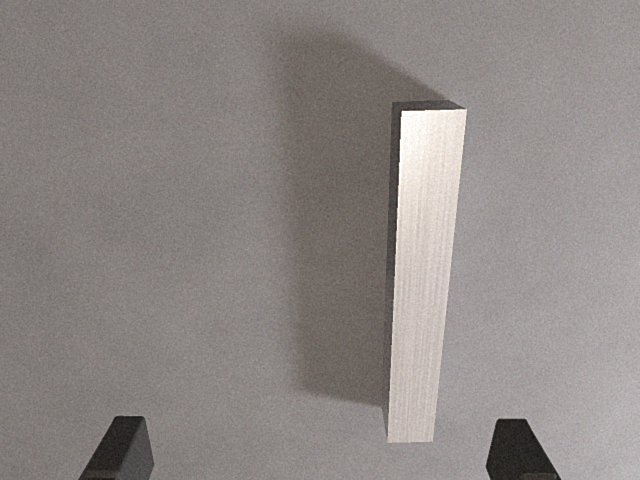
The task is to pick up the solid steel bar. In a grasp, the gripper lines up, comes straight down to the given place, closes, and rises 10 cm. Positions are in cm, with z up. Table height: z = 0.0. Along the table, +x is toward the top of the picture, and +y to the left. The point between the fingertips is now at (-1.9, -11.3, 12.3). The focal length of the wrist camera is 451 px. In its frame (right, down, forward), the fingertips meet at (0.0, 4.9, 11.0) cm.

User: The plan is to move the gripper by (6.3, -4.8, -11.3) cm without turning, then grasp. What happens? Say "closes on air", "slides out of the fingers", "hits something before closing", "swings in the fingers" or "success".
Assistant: swings in the fingers
